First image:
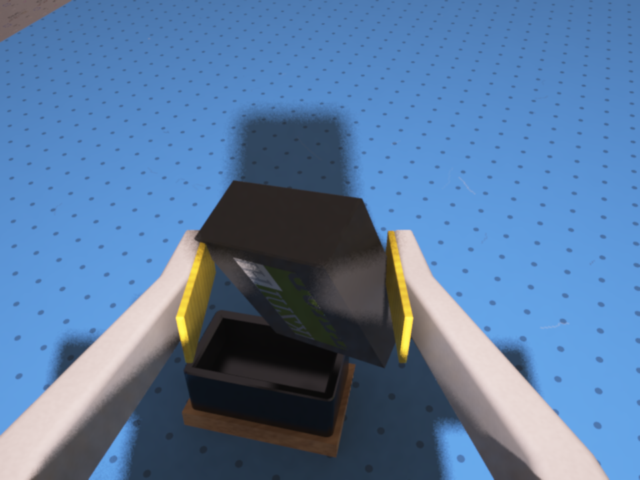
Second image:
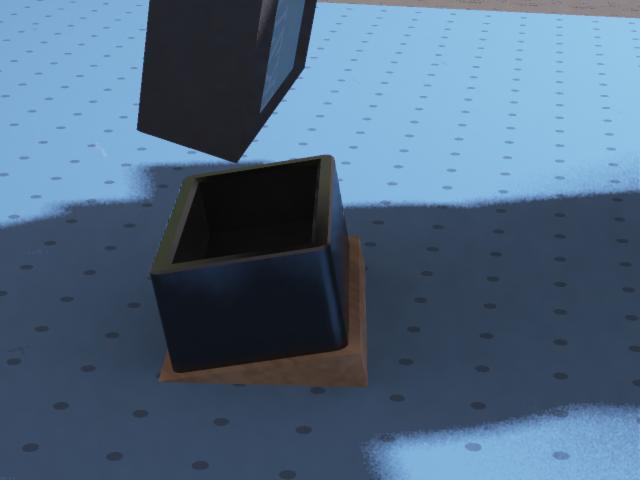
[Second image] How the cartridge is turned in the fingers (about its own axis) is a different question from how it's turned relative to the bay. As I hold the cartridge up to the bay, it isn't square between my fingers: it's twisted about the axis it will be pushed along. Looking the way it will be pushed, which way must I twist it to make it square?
Counterclockwise
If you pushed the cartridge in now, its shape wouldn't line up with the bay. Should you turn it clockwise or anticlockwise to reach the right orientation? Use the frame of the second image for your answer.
Turn it anticlockwise.
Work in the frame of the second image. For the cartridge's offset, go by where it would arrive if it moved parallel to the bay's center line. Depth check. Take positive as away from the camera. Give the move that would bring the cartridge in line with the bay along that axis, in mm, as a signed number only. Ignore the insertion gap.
-20.6
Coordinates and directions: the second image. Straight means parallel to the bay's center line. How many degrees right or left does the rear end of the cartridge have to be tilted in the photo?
16.8° left.
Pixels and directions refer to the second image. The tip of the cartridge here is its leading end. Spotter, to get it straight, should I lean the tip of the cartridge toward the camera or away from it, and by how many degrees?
Toward the camera, 19.1°
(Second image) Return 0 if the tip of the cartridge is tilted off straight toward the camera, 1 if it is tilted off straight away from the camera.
1
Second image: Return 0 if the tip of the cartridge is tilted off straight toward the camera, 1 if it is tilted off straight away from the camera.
1
